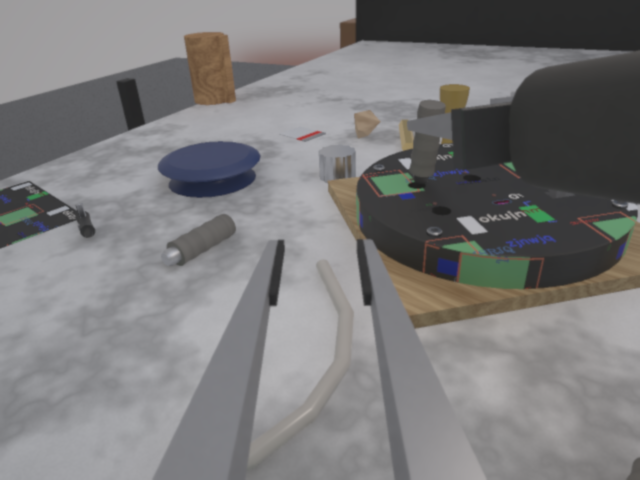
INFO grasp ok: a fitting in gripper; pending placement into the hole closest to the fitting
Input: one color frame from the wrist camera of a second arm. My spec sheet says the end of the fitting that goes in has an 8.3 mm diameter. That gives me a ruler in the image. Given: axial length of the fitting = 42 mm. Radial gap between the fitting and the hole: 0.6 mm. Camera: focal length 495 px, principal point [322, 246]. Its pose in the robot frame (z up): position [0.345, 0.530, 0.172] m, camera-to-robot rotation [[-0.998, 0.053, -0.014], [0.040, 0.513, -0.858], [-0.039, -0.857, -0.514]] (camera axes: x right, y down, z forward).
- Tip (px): [420, 181]
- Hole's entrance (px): [416, 185]
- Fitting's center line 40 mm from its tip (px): [431, 107]
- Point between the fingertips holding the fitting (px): [426, 122]
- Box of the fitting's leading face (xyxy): [413, 178, 426, 184]
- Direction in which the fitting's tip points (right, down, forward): [-0.02, 0.80, 0.60]

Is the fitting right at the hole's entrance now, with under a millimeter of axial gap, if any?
Yes
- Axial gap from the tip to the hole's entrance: 0.6 mm
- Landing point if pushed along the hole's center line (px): [420, 182]
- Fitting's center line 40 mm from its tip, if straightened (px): [425, 105]

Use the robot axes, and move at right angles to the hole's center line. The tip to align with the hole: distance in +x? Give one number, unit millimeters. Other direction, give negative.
+2.5

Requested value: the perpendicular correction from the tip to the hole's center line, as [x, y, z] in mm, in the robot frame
[2.5, 4.0, 0.0]

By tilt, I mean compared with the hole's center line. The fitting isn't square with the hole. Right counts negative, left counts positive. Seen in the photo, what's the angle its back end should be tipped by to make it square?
5°

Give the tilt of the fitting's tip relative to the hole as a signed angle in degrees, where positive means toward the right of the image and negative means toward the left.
-5°

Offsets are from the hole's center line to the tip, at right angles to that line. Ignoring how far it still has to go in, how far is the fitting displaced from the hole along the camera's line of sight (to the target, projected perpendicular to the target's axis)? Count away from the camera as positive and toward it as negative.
+4.4 mm

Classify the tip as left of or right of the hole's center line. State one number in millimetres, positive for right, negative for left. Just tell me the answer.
+1.6

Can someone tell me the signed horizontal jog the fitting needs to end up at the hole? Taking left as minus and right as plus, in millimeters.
-1.6 mm

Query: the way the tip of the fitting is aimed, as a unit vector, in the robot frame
[0.06, -0.11, -0.99]

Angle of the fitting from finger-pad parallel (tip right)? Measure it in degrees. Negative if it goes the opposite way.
-2

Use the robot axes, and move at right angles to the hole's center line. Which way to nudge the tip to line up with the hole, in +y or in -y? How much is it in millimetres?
+y, 4.0 mm

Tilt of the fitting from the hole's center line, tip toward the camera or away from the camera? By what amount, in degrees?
Away, 5 degrees
